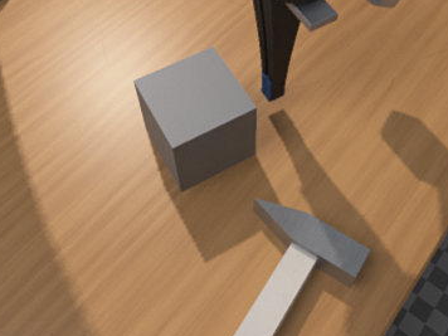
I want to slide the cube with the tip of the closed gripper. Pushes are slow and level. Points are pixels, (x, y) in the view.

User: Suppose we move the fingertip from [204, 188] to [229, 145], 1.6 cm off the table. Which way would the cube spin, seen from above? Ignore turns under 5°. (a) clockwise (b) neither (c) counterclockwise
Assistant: c
